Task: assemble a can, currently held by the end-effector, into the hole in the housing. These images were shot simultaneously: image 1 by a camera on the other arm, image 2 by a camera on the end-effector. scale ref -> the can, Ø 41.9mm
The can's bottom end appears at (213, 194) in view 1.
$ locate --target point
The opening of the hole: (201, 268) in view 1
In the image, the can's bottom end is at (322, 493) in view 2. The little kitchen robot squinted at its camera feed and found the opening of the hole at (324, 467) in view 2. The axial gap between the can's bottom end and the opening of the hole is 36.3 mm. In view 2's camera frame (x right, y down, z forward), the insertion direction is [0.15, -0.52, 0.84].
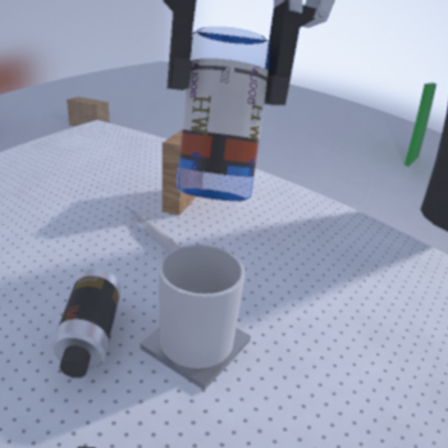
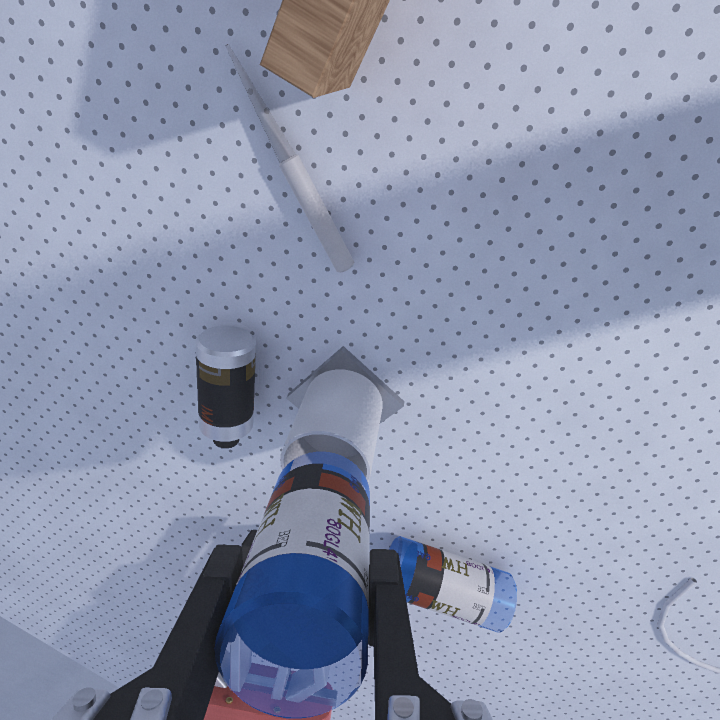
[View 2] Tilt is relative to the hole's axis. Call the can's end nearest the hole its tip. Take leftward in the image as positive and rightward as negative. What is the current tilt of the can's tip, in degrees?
2.2°

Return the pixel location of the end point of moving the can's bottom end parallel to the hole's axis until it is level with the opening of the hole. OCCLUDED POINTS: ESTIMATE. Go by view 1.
(209, 248)

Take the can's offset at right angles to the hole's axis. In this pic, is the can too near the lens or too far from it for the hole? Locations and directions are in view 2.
Too near

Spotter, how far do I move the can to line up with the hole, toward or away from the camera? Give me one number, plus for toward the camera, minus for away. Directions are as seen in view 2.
-21 mm

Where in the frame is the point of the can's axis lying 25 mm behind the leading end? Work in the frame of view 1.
(218, 150)

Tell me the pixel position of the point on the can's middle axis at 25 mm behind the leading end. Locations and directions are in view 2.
(316, 525)

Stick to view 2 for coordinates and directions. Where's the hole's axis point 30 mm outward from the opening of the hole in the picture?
(312, 511)

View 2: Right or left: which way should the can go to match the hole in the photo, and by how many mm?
Left, 2 mm

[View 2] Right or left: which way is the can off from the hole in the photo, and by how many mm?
Right, 2 mm

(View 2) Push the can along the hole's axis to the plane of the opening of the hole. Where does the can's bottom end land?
(337, 440)

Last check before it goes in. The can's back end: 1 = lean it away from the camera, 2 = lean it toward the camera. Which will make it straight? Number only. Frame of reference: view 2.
1

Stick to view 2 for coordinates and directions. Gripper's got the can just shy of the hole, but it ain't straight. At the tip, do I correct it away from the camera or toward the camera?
Toward
